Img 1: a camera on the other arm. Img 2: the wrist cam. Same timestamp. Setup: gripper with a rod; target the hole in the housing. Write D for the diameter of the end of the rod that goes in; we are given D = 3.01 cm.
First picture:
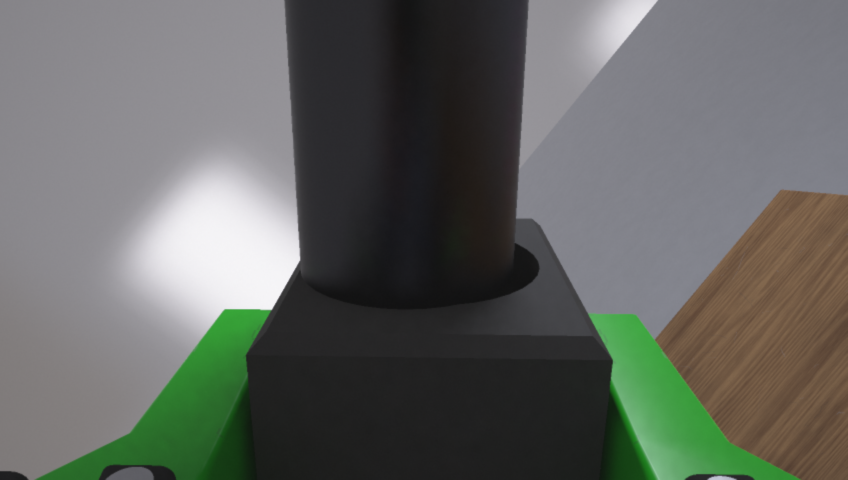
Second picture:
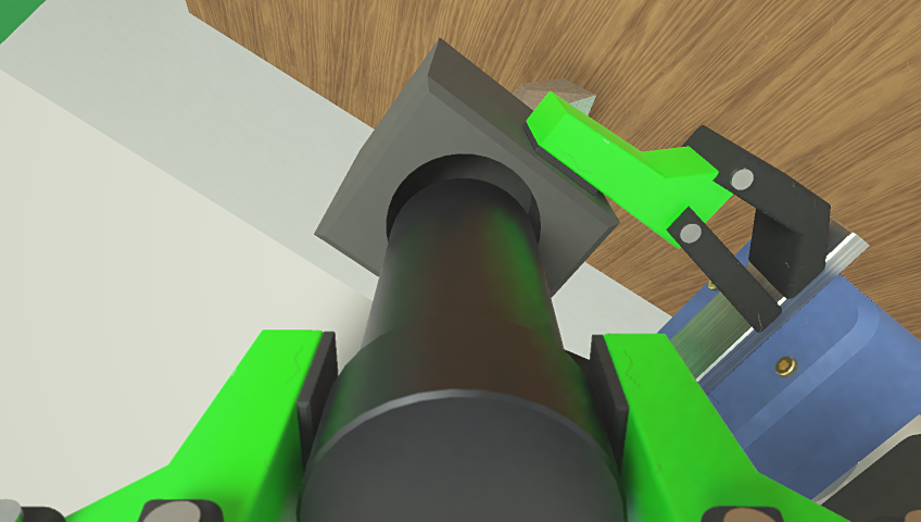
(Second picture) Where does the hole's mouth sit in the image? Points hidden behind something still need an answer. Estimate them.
(463, 229)
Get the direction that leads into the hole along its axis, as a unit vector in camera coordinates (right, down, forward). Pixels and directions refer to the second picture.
[0.01, -0.41, 0.91]
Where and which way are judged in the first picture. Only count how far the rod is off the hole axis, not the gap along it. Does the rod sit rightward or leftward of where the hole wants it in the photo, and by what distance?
Leftward, 3.4 mm
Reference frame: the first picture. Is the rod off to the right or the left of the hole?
It's off to the left.
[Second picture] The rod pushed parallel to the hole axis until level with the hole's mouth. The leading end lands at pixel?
(462, 247)
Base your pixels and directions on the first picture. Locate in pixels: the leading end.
(407, 264)
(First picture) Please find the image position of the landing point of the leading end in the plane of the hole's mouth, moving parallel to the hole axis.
(407, 265)
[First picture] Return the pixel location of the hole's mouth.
(430, 260)
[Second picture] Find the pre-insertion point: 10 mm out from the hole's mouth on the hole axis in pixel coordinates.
(463, 248)
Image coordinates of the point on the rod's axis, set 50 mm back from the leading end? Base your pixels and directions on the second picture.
(462, 389)
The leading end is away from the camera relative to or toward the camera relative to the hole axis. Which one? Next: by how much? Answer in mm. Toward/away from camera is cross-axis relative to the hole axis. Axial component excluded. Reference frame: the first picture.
toward, 2.3 mm
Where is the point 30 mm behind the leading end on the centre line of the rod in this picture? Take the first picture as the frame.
(407, 45)
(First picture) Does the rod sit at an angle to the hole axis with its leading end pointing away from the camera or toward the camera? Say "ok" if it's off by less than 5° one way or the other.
ok
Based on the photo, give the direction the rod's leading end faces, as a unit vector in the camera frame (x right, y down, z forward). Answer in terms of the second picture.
[0.00, -0.41, 0.91]
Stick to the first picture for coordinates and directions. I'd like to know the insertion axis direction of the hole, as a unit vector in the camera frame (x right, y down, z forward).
[-0.01, 0.95, 0.32]
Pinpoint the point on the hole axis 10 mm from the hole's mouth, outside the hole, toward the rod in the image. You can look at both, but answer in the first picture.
(431, 194)
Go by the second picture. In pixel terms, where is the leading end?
(462, 248)
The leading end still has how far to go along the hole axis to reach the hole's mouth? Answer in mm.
0.2 mm
